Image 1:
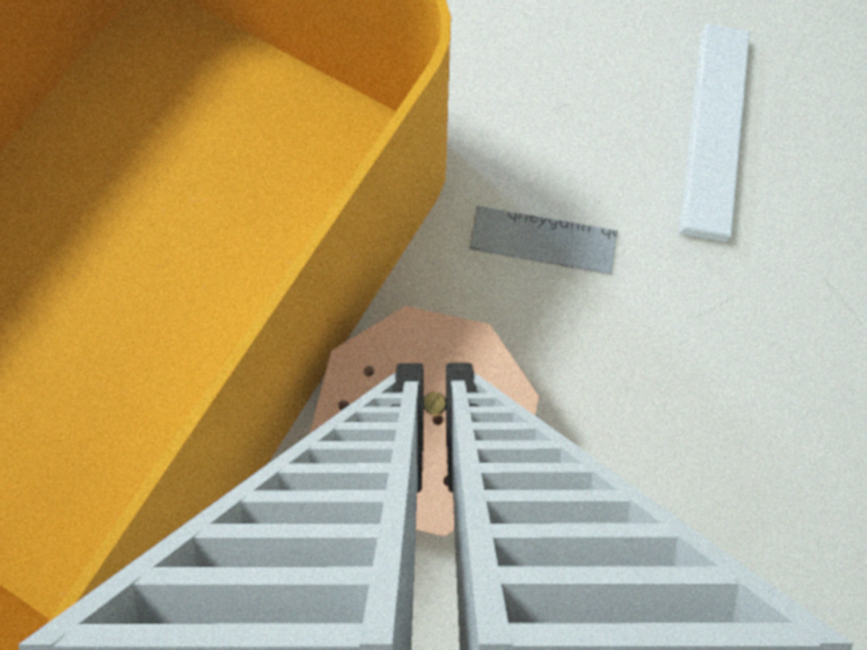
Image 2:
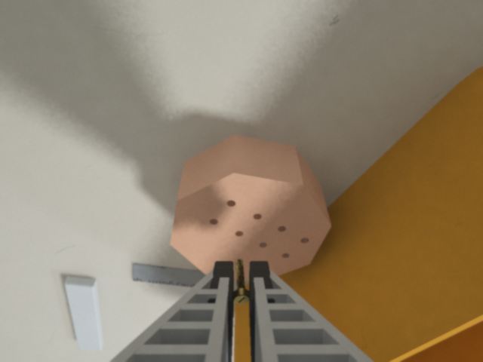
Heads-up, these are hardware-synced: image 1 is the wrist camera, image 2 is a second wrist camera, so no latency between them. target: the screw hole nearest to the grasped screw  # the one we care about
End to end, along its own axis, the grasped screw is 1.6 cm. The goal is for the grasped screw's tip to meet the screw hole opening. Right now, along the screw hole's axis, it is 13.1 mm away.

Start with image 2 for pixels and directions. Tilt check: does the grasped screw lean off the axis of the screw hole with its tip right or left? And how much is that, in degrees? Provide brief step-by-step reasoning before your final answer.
Tip at (239, 261)
10 mm back along its center line: (240, 283)
If it were straight, that would be at (239, 283)
The difference has a component of 1.5 px right
At about 2.79 px/mm, that's 1.5 / 2.79 = 0.5 mm
Its tail end leans asin(0.5 / 10) = 3° that way, so its tip points left
Answer: 3° left
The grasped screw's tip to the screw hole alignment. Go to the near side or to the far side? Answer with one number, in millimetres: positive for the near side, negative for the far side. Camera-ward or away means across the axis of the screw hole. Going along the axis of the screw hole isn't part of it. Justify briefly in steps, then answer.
Tip at (239, 261), screw hole at (239, 233)
Gap along the axis ≈ 13.1 mm
Pushed straight in, it lands at (239, 234)
Its miss has a component of 1.0 px to the far side
Scale that way ≈ 1.63 px/mm
Offset = 1.0 / 1.63 = 0.6 mm
Answer: 0.6
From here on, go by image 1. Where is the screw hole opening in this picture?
(438, 419)
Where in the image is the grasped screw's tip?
(437, 411)
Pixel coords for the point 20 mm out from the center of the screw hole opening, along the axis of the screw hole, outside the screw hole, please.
(438, 410)
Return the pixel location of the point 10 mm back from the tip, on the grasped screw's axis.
(435, 406)
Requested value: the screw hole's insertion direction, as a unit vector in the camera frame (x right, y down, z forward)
[0.00, 0.25, 0.97]
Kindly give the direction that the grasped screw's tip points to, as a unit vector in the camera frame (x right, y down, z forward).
[0.06, 0.25, 0.97]
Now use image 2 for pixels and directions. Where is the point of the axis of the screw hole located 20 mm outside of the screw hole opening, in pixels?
(239, 275)
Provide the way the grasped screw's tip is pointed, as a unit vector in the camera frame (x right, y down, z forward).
[-0.05, -0.64, 0.76]
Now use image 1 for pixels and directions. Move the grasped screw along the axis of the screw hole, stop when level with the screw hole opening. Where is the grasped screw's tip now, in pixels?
(437, 417)
